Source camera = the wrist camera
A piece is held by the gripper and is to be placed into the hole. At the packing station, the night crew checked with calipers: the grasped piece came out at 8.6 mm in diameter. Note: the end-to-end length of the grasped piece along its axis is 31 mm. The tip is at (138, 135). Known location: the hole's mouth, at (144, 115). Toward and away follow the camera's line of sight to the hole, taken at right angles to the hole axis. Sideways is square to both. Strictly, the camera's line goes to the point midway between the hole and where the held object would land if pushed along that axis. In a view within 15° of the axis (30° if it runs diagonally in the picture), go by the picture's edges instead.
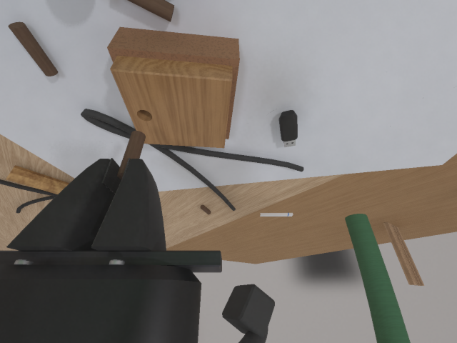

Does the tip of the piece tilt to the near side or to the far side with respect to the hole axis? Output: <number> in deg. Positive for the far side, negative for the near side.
0
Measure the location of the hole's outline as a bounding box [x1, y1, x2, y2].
[136, 109, 152, 121]
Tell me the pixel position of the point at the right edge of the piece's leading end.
(145, 137)
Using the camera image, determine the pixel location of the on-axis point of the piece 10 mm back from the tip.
(134, 147)
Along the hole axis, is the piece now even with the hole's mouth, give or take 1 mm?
No
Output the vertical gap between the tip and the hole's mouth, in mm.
18
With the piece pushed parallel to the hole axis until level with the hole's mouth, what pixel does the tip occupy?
(144, 116)
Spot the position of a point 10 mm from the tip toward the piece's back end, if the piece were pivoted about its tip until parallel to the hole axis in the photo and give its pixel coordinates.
(134, 147)
